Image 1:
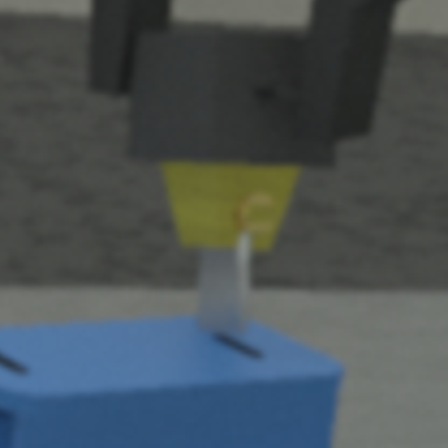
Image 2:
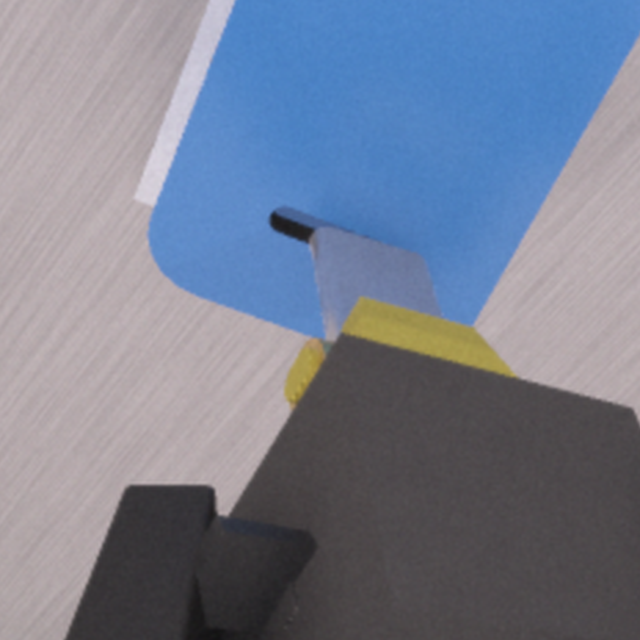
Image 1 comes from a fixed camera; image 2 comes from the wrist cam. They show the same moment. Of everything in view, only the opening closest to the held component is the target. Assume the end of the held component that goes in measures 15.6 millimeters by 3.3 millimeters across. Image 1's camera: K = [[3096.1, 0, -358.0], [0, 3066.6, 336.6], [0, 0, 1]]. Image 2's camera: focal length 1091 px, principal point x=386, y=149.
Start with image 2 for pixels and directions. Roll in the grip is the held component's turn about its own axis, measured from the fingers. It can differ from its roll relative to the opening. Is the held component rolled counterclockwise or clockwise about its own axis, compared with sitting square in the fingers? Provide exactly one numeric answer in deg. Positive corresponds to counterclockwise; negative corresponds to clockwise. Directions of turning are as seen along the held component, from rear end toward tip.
-27
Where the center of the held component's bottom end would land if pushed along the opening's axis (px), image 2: x=368, y=242
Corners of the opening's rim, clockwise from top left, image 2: x=276, y=202, x=398, y=248, x=385, y=272, x=265, y=227
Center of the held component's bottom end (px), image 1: x=221, y=332
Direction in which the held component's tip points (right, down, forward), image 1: [-0.04, 1.00, 0.07]
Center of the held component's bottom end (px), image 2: x=368, y=250
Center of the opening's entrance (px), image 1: x=237, y=345
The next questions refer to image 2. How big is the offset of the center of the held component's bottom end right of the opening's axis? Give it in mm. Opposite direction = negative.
5
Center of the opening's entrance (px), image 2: x=332, y=238
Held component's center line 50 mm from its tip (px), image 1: x=233, y=83
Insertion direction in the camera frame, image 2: [0.00, -0.44, 0.90]
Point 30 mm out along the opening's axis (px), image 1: x=256, y=201
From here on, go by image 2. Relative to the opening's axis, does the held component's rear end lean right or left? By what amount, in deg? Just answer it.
Right, 10 deg
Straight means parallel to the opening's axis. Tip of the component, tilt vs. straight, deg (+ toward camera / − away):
7°
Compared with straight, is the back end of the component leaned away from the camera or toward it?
Away from the camera
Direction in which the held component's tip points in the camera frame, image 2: [-0.16, -0.56, 0.81]
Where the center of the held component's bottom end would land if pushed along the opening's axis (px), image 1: x=220, y=340
